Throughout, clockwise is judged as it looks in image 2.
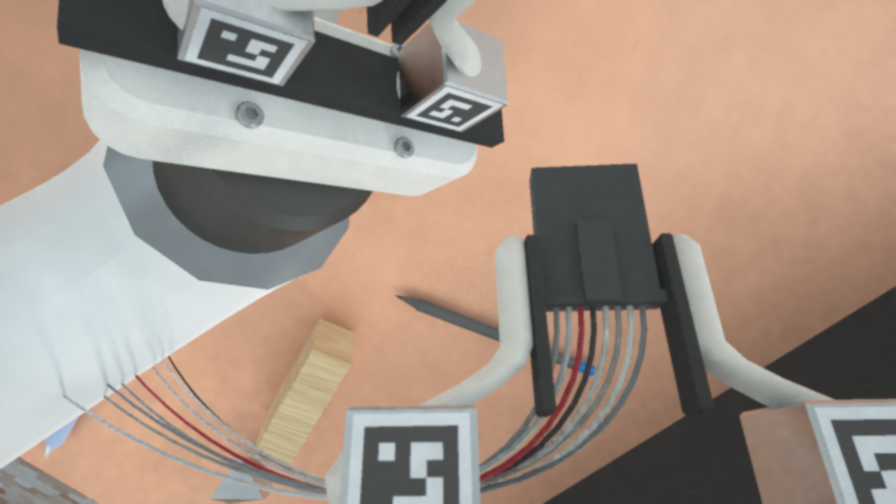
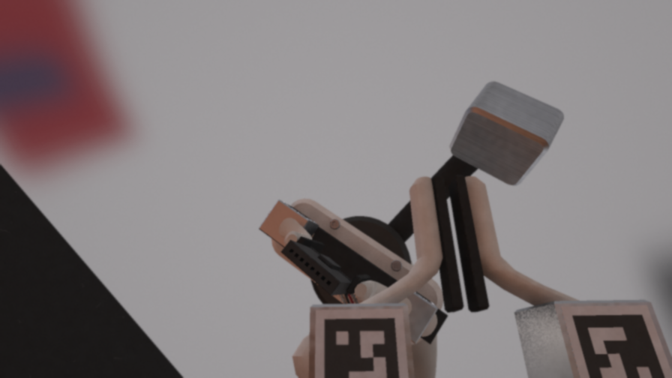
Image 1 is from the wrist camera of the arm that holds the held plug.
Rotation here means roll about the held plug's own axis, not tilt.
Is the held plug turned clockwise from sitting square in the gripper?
Yes
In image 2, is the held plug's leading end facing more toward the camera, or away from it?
Toward
